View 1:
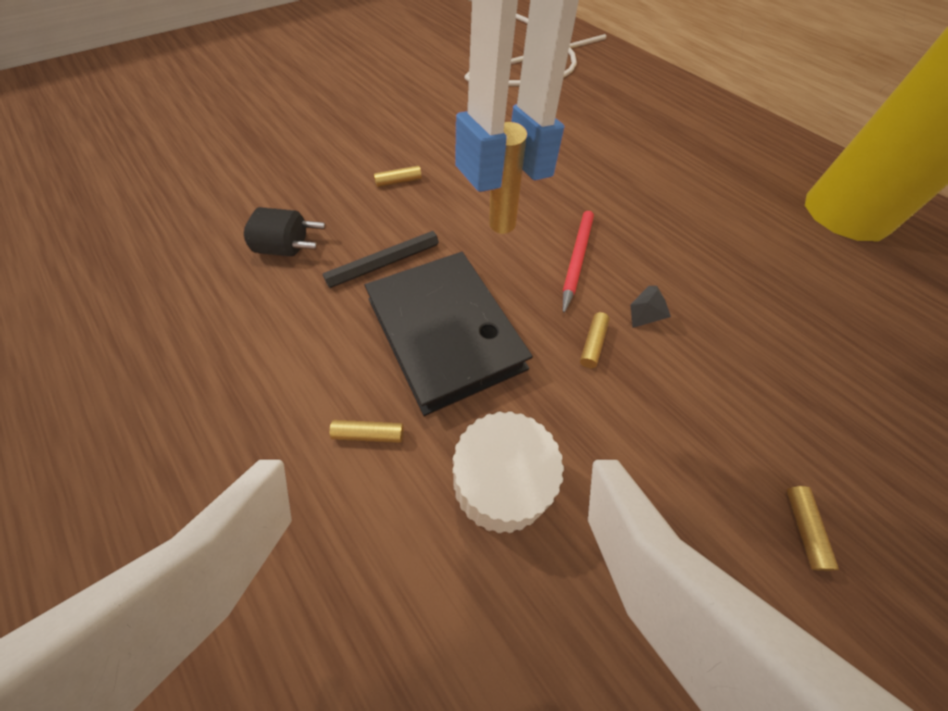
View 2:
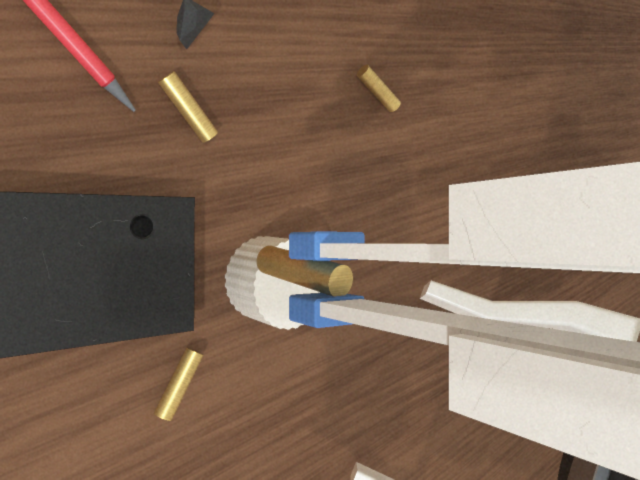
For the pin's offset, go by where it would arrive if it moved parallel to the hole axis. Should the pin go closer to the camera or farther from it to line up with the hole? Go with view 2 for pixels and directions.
Closer
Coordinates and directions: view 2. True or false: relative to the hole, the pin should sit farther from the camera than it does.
False
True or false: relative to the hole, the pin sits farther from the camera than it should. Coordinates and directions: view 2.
True
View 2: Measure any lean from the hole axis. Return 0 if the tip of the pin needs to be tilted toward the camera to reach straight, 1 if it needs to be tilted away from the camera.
1
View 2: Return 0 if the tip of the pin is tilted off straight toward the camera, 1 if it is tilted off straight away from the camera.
0
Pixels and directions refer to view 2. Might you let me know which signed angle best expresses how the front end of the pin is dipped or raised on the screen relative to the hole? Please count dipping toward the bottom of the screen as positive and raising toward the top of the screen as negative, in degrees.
-4.2°
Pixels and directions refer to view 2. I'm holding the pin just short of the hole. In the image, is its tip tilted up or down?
Up
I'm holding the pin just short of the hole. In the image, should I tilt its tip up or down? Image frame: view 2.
Down
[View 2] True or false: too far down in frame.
True
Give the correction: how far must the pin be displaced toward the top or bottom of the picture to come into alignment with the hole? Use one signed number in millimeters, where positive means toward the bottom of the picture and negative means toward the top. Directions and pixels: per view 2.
-5.1 mm
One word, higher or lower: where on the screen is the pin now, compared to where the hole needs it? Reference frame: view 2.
lower
